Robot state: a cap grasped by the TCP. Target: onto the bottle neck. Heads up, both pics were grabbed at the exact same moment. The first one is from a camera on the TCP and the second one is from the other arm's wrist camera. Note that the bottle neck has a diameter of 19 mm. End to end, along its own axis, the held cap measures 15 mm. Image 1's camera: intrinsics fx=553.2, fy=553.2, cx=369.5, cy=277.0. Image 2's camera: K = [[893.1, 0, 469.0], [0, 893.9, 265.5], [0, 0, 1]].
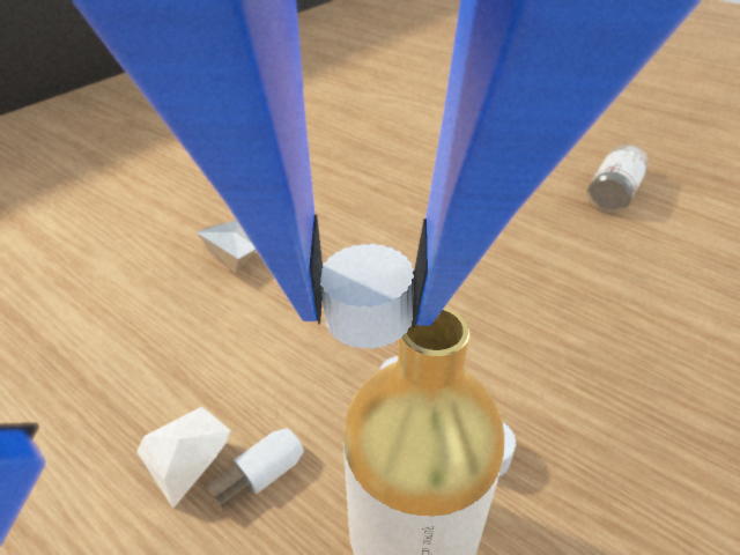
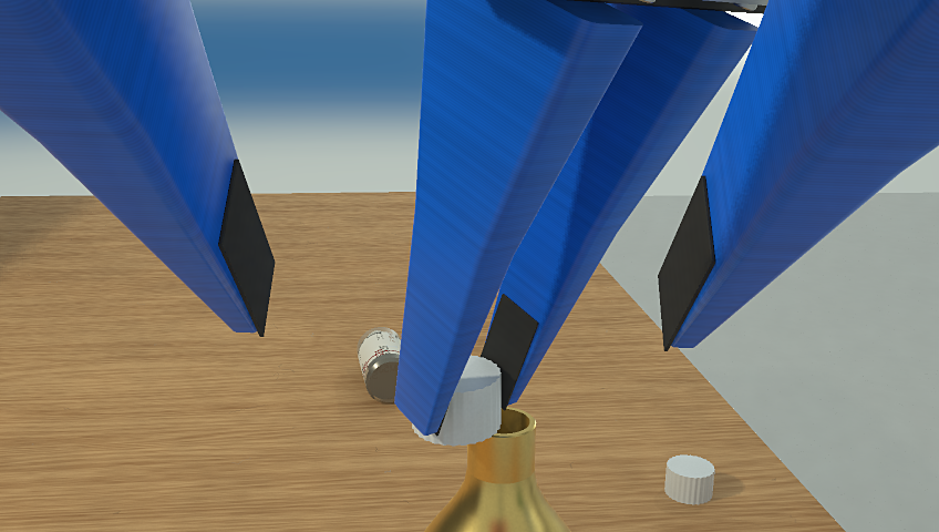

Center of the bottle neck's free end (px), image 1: [434, 328]
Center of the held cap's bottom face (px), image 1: [369, 315]
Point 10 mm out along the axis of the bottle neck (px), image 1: [437, 301]
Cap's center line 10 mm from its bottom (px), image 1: [367, 287]
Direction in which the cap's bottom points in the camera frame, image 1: [0.05, 0.74, 0.67]
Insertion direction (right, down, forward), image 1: [0.00, 0.75, 0.66]
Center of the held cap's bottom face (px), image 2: [456, 423]
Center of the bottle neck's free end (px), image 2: [502, 420]
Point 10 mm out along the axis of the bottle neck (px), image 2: [502, 387]
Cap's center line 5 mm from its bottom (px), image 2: [456, 406]
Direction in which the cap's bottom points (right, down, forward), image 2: [0.01, 0.95, 0.32]
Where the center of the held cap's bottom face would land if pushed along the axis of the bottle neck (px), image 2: [456, 441]
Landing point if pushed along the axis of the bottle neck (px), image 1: [369, 328]

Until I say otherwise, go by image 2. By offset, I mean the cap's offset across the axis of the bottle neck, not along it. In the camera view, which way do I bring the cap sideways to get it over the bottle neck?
To the right

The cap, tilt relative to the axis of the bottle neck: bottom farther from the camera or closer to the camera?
Farther

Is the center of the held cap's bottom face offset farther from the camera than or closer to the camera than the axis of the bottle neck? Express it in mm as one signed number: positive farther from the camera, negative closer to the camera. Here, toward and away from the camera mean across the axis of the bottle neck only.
-12.6
